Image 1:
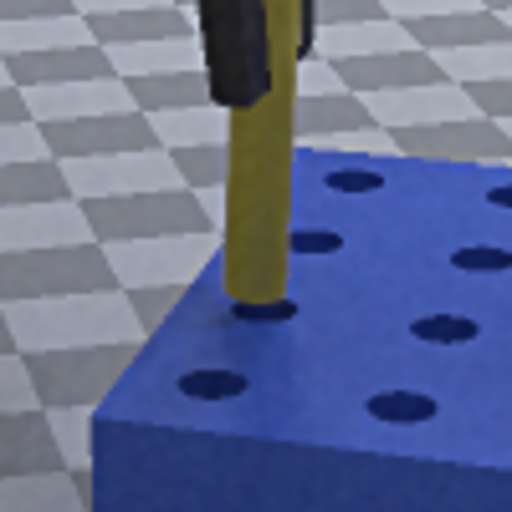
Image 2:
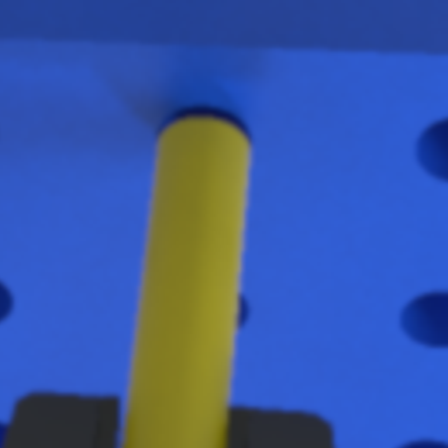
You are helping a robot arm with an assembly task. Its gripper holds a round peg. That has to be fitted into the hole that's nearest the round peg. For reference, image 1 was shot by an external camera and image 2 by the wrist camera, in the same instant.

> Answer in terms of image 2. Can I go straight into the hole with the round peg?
No. Tilt the round peg's tail end 4 deg toward the camera, pivoting on its tip. Shift the round peg 1 mm away from the camera. Then push it straight in.
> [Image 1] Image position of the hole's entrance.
(264, 309)
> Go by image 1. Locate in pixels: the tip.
(254, 289)
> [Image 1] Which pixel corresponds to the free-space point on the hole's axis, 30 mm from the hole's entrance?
(258, 64)
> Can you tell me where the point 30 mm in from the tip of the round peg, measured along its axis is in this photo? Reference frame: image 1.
(264, 48)
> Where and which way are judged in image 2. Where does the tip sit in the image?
(203, 149)
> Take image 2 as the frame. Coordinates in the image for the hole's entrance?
(204, 140)
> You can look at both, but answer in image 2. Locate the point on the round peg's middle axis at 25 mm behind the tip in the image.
(178, 402)
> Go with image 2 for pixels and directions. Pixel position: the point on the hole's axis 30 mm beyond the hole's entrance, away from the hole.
(179, 427)
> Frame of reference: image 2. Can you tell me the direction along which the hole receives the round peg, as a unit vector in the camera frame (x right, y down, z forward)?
[0.07, -0.70, 0.71]
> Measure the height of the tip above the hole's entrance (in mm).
2 mm
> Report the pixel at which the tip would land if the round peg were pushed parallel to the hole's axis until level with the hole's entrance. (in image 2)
(205, 130)
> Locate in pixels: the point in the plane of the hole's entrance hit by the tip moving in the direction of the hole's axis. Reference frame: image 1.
(255, 307)
